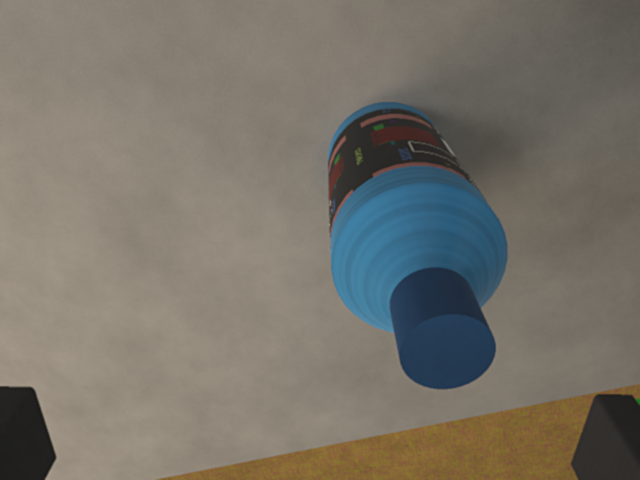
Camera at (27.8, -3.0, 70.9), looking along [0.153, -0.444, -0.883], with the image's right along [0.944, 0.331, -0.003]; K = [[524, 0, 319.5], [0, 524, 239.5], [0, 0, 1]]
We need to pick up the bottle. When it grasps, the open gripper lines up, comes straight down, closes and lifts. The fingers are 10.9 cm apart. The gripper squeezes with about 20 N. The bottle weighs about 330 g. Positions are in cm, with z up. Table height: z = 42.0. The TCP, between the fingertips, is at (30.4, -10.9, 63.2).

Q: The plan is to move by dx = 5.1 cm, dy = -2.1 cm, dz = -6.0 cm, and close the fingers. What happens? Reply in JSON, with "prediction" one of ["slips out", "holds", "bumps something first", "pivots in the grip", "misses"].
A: {"prediction": "slips out"}

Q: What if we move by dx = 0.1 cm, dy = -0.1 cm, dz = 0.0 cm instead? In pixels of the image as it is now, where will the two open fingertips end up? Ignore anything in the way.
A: (52, 429) and (581, 436)

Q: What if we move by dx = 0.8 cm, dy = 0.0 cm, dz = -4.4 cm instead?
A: (148, 308) and (535, 313)
